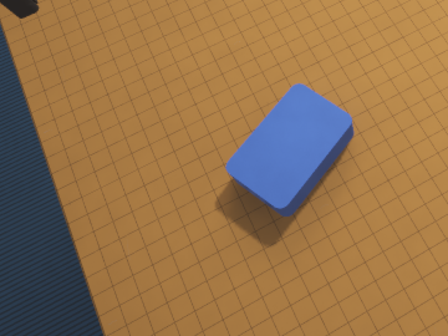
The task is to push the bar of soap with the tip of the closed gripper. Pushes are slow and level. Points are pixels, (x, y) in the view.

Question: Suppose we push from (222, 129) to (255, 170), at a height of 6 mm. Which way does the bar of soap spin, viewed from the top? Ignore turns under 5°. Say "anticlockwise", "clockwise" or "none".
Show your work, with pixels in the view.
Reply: In the view, it goes mostly down.
The center of mass is at (292, 148).
The push's line passes left of the center of mass.
Pushing down, left of the center of mass, turns it counterclockwise.
Answer: anticlockwise
